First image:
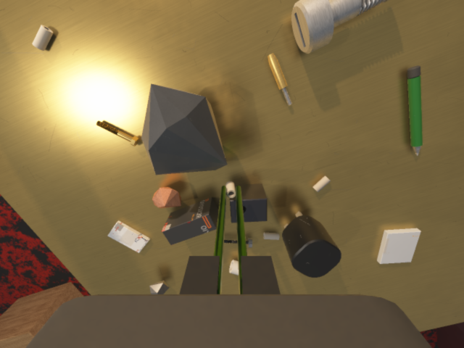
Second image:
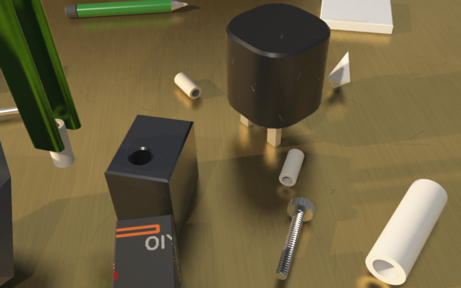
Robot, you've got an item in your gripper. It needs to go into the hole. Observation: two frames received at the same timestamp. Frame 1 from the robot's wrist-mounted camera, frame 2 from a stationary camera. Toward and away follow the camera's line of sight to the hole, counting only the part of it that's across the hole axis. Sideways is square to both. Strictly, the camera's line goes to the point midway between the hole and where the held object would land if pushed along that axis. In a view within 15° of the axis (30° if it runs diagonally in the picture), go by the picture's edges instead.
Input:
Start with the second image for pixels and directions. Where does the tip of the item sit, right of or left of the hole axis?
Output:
Left
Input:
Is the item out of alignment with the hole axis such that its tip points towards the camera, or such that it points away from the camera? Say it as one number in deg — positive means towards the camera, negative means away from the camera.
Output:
2.9
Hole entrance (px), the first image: (241, 210)
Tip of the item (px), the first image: (230, 185)
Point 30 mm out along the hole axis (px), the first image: (243, 228)
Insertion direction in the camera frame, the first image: [-0.01, -0.37, 0.93]
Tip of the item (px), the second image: (64, 160)
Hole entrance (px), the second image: (140, 156)
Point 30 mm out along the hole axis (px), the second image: (129, 99)
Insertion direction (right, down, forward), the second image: [0.02, 0.73, 0.68]
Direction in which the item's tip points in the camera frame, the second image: [0.01, 0.77, 0.64]
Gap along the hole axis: 1.3 mm
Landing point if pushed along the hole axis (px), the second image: (65, 163)
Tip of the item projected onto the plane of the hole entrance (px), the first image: (230, 184)
